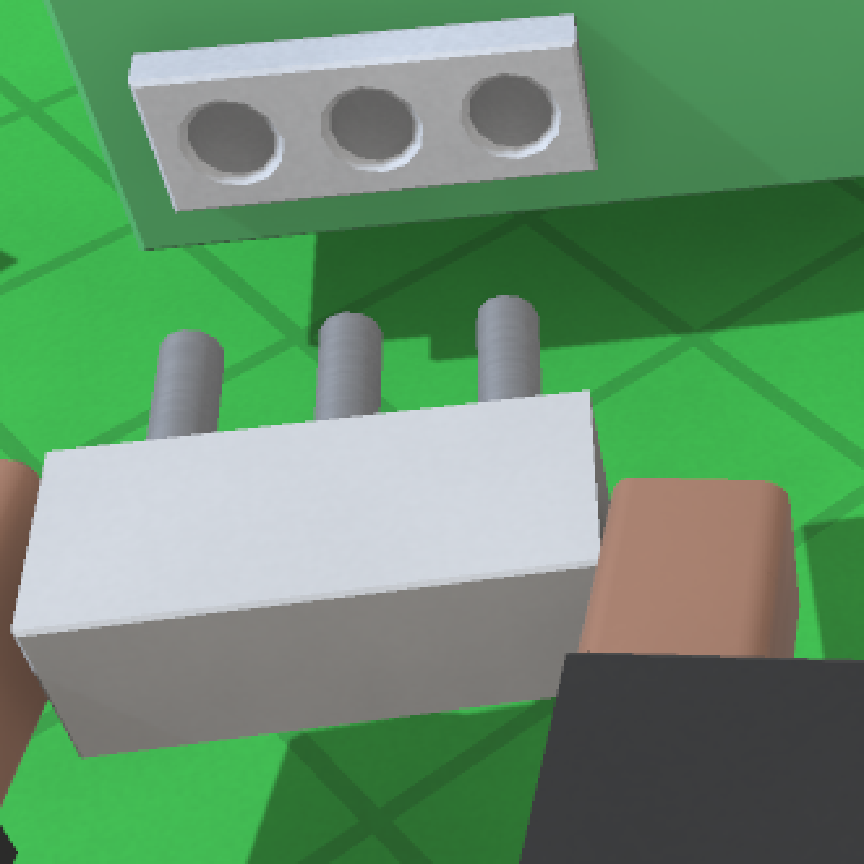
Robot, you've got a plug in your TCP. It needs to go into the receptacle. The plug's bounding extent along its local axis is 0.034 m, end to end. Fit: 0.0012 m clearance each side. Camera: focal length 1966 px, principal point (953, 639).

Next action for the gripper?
It's lined up and straight, so slide it straight in.

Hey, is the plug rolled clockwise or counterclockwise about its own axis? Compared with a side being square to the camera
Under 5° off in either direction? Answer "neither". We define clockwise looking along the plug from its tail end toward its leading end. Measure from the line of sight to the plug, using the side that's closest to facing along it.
Counterclockwise

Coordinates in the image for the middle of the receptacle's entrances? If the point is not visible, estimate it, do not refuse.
(371, 130)

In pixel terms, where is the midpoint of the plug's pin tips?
(351, 336)

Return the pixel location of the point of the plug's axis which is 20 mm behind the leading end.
(342, 516)

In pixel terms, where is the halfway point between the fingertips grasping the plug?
(346, 534)

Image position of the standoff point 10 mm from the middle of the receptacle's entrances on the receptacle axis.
(368, 198)

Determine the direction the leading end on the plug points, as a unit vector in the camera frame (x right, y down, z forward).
[-0.17, -0.74, 0.65]

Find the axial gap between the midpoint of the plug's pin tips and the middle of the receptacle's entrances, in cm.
2.85

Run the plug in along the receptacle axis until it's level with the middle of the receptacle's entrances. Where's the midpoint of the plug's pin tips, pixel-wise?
(363, 127)

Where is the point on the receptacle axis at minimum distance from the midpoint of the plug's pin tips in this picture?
(361, 338)
